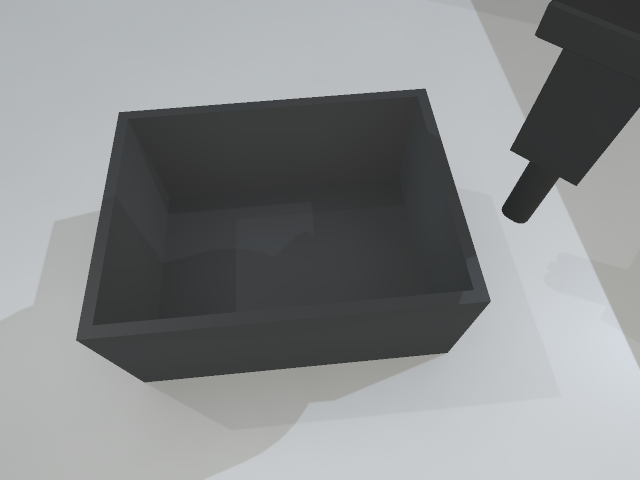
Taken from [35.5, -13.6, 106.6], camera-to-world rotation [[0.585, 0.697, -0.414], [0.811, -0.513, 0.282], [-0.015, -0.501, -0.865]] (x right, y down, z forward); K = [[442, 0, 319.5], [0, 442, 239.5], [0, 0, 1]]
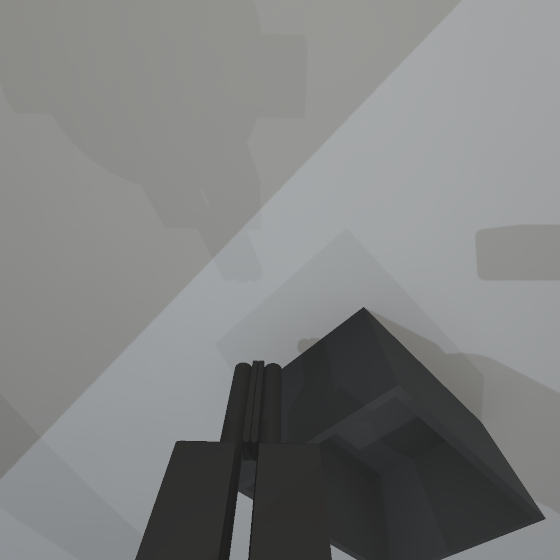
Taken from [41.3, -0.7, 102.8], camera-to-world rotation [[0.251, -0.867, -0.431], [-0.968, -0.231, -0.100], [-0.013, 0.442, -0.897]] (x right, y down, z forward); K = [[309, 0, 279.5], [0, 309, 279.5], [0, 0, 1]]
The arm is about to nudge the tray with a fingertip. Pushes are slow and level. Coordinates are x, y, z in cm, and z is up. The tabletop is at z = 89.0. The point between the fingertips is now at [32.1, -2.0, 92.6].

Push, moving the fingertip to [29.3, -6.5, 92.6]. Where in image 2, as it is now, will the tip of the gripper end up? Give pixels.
[336, 430]

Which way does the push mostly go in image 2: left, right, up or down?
right

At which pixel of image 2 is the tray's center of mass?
[374, 439]

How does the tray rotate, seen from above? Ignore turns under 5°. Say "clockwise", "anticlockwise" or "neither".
neither

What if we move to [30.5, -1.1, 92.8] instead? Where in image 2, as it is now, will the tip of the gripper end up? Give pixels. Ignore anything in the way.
[229, 395]
